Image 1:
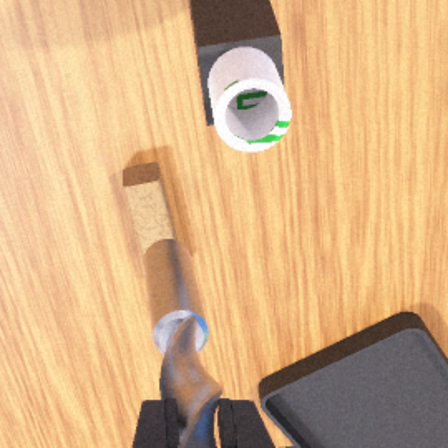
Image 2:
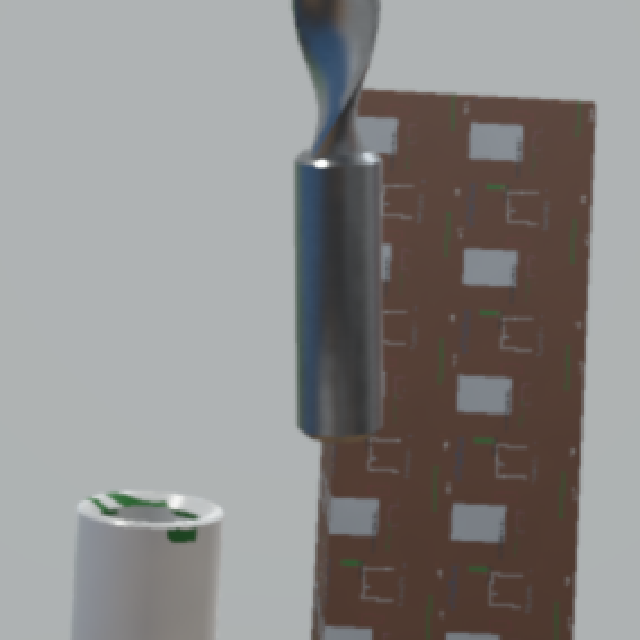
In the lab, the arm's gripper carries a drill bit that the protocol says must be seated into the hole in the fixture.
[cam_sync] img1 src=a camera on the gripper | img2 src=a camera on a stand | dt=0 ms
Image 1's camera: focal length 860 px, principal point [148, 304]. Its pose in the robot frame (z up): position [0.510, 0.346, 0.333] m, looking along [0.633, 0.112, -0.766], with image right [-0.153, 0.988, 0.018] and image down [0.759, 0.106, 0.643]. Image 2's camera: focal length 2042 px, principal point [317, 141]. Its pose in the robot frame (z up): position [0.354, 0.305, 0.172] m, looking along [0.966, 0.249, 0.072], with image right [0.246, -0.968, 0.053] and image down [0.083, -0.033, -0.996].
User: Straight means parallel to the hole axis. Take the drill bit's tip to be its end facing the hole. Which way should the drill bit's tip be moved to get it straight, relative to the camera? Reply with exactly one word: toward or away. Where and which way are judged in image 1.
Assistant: toward
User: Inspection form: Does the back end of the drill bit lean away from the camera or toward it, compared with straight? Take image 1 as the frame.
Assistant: The back end leans 4° toward the camera.
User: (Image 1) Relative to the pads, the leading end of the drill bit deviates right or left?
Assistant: Left
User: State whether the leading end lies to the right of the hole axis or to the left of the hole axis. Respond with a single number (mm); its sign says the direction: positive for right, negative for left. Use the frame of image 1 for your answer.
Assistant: -26
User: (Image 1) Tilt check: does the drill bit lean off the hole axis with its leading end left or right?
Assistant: Left
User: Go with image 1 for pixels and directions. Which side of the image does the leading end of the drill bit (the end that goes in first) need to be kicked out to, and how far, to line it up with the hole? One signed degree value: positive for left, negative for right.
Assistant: -4°
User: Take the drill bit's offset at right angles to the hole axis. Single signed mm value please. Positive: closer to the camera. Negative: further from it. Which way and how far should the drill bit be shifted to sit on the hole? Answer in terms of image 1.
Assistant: 34
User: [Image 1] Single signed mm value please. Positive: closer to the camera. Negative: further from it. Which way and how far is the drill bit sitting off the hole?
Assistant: -34
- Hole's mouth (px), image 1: [252, 116]
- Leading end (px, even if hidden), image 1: [166, 258]
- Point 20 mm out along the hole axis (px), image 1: [261, 149]
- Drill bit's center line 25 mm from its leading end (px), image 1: [174, 303]
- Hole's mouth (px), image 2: [151, 507]
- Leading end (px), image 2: [340, 433]
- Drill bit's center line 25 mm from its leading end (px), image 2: [338, 263]
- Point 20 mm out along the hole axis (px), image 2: [159, 351]
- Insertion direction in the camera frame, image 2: [-0.06, 1.00, 0.05]
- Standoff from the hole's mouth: 4 mm
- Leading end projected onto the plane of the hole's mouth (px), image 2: [338, 462]
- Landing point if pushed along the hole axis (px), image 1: [166, 250]
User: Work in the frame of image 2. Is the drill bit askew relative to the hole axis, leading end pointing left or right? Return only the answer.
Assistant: Right
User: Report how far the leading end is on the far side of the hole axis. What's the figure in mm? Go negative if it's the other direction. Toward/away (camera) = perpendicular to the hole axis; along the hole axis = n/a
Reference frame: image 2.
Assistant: 35
